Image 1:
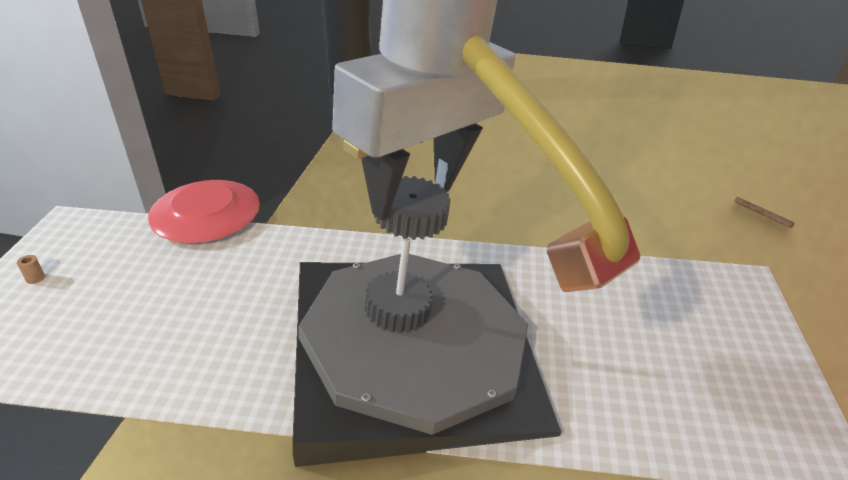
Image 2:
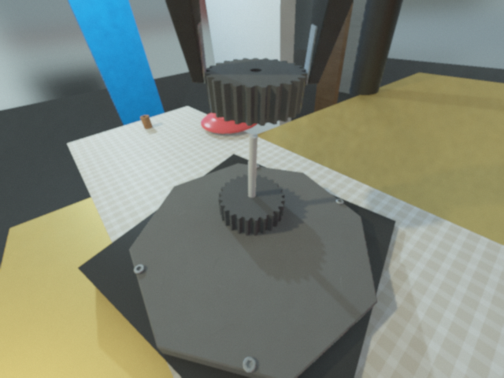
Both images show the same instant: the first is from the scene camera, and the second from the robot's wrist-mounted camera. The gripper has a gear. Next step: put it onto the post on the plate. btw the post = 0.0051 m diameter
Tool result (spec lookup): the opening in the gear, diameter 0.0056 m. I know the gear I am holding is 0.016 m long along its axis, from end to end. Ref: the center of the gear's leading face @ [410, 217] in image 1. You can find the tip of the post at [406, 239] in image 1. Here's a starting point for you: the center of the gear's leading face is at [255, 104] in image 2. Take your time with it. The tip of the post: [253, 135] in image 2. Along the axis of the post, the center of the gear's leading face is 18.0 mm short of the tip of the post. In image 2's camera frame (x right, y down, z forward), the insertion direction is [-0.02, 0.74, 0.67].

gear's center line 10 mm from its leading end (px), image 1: [412, 204]
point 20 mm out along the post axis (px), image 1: [410, 214]
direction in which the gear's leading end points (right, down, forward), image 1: [-0.11, 0.79, 0.61]
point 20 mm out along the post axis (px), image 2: [254, 100]
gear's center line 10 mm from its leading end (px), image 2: [255, 84]
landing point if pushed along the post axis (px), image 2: [254, 135]
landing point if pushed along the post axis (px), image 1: [407, 239]

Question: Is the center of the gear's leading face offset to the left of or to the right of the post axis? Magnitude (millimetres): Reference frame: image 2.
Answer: 1 mm right

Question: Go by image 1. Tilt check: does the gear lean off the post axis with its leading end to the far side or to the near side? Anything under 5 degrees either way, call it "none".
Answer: none

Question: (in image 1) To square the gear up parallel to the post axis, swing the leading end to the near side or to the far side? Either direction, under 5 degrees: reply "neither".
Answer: neither
